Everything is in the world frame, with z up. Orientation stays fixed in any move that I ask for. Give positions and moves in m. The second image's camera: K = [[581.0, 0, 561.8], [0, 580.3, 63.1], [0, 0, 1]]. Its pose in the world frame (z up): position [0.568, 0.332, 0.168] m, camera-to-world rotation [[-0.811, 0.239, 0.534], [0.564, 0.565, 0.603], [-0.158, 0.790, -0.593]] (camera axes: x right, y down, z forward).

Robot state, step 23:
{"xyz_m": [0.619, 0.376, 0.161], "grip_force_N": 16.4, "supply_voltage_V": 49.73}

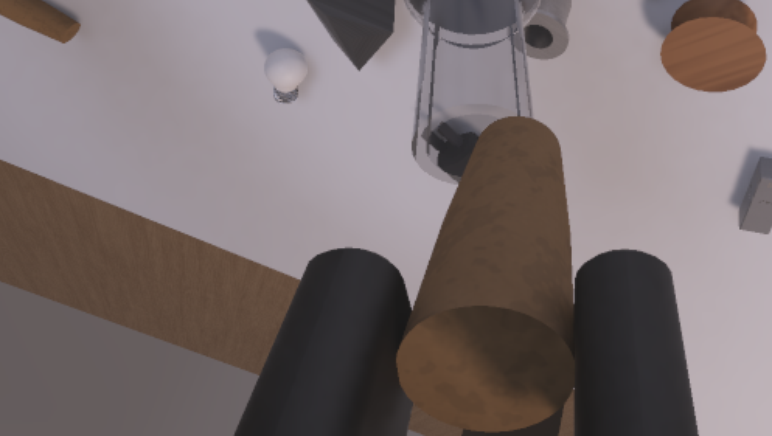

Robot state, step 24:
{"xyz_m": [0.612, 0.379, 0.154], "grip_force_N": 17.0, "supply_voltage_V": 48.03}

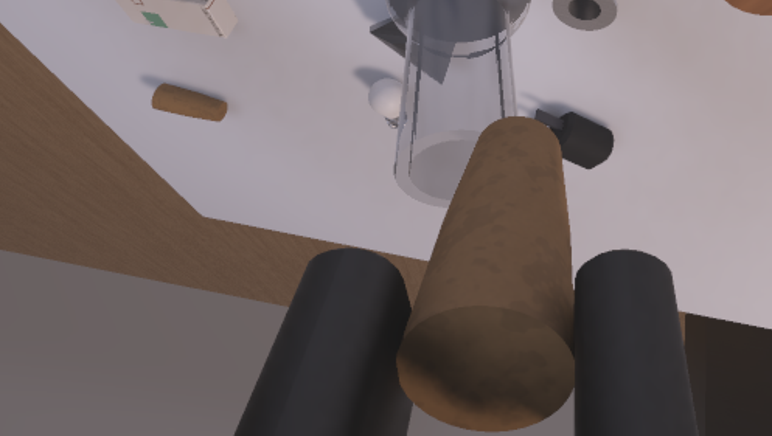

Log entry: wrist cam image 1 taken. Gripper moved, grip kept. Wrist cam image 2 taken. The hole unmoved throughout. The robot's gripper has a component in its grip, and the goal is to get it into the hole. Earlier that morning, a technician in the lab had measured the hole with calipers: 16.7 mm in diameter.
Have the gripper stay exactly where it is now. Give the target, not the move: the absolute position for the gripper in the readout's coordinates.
[0.612, 0.379, 0.154]
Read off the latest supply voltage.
48.03 V
